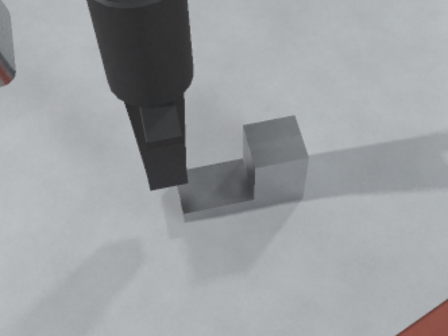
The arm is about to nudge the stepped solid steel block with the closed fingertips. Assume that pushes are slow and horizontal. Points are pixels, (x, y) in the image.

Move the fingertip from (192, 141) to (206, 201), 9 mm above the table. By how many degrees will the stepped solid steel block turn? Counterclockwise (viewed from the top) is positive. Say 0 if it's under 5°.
41
